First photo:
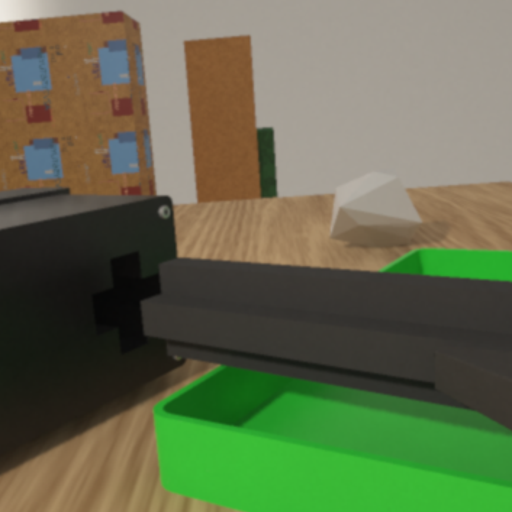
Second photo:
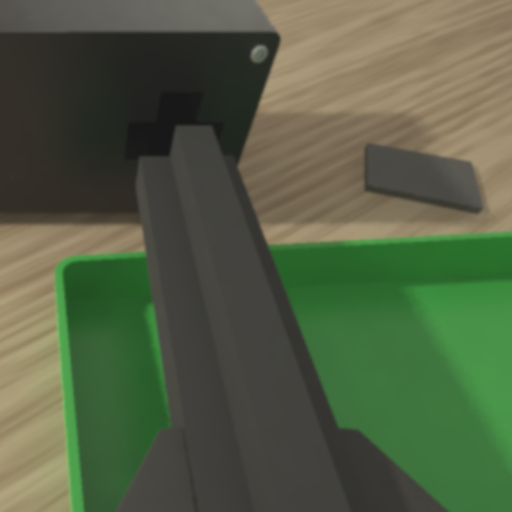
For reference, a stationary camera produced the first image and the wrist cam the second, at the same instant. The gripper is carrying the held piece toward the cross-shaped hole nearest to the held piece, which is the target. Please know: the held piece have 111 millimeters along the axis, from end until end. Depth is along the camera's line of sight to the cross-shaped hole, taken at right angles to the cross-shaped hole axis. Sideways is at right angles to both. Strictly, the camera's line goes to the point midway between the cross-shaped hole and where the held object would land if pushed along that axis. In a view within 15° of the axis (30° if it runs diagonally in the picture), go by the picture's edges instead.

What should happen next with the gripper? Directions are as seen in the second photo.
It's lined up and straight, so push it straight in.
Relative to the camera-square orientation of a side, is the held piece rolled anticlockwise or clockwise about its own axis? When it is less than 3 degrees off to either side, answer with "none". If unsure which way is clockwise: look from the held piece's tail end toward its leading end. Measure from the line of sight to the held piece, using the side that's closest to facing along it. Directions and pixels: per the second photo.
Clockwise
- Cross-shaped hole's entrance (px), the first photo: (130, 302)
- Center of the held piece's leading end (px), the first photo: (174, 306)
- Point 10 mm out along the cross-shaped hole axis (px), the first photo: (152, 305)
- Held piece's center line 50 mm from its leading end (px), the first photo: (311, 323)
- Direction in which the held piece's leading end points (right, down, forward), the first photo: [-0.79, -0.09, 0.60]
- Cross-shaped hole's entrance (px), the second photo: (172, 141)
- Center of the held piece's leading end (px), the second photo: (183, 171)
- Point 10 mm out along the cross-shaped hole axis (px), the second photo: (176, 157)
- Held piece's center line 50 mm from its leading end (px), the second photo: (212, 284)
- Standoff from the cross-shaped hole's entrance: 19 mm
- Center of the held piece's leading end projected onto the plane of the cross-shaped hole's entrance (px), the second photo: (175, 140)
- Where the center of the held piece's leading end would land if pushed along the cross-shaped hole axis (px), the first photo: (131, 300)
